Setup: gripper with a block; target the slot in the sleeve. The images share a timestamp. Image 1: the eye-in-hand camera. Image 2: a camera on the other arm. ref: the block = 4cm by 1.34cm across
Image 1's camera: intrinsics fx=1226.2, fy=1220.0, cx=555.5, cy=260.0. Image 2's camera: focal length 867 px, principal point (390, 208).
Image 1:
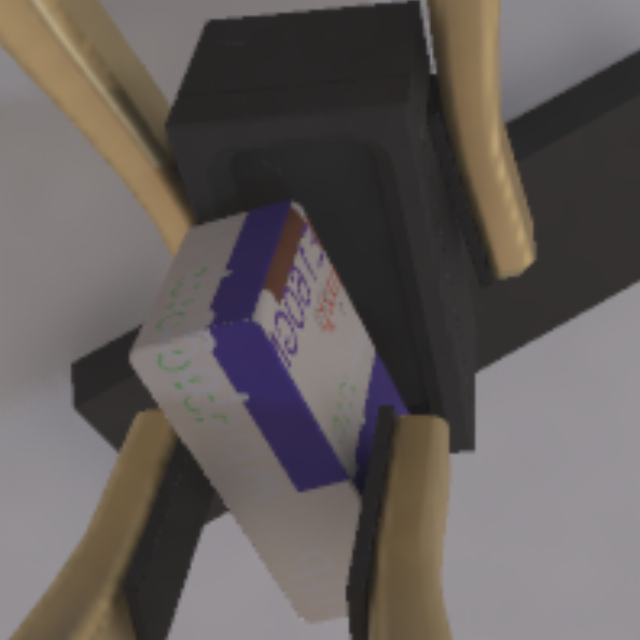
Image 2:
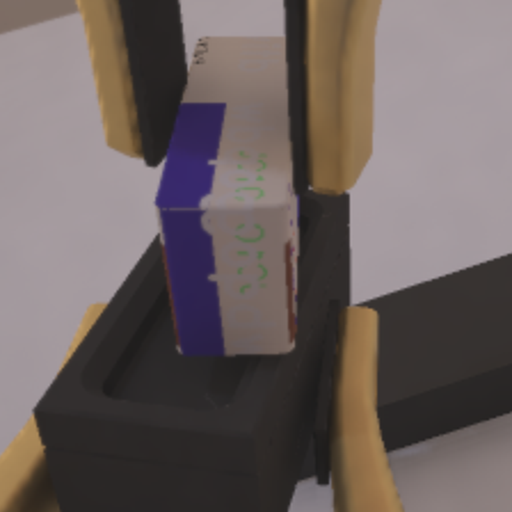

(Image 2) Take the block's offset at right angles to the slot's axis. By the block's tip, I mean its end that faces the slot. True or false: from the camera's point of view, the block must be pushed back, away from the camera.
False
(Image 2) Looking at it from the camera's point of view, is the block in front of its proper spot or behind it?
behind
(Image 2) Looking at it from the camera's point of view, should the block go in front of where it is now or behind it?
front
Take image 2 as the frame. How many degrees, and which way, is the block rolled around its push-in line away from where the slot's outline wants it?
12.8° counterclockwise.
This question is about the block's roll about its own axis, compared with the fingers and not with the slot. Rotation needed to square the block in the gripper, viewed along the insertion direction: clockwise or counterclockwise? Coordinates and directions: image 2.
Clockwise
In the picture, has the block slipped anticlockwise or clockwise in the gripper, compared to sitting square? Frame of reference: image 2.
anticlockwise
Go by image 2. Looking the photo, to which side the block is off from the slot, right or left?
Right
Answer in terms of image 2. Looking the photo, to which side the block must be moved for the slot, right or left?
Left
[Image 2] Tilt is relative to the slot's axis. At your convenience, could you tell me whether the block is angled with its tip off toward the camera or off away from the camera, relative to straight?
Away
